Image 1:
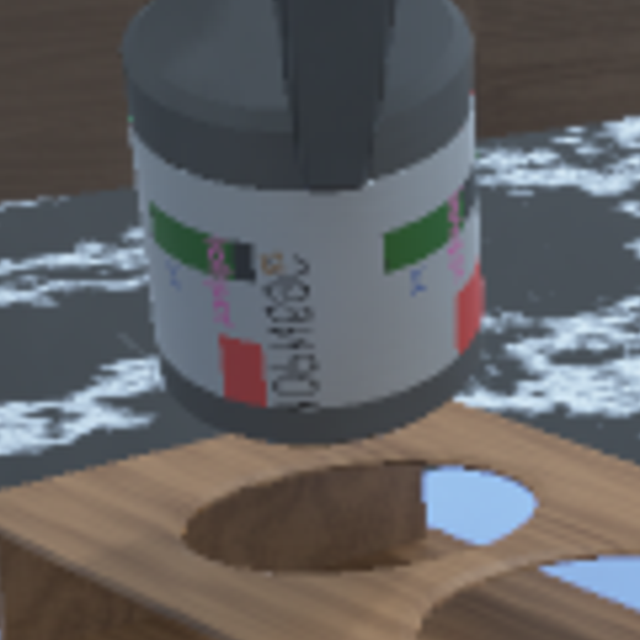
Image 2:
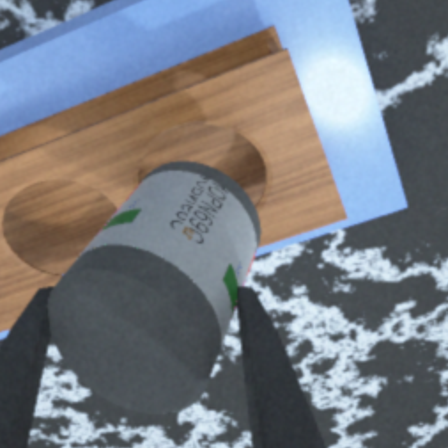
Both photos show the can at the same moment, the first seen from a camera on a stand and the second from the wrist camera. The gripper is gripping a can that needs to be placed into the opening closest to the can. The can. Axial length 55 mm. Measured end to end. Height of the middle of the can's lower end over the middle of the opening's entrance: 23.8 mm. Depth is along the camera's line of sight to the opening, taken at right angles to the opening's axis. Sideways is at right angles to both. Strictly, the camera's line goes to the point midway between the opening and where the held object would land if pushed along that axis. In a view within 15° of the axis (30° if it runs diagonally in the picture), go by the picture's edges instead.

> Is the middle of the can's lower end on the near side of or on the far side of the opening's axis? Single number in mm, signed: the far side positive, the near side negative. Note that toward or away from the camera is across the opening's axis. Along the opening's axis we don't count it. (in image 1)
-3
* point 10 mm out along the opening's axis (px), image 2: [203, 199]
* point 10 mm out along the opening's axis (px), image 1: [356, 443]
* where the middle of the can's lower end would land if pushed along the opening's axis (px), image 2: [195, 174]
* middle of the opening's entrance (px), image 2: [202, 182]
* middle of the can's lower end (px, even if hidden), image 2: [197, 216]
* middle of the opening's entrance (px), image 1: [361, 509]
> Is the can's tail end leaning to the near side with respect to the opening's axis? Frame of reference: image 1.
yes
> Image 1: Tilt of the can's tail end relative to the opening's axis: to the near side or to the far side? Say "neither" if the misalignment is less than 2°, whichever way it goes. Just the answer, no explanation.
near side
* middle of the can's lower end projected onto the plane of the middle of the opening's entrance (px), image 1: [337, 518]
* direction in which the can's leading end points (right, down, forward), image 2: [0.36, -0.37, 0.86]
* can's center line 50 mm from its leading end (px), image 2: [128, 335]
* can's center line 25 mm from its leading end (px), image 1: [312, 214]
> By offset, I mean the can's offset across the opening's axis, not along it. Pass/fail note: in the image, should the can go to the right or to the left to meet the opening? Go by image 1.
To the right
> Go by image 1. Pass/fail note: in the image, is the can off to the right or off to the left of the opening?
Off to the left
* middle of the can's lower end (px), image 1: [324, 359]
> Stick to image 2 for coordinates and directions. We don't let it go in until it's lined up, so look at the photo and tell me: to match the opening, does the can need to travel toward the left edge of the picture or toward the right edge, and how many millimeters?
Toward the right edge, 2 mm
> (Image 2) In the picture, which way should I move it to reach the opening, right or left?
right
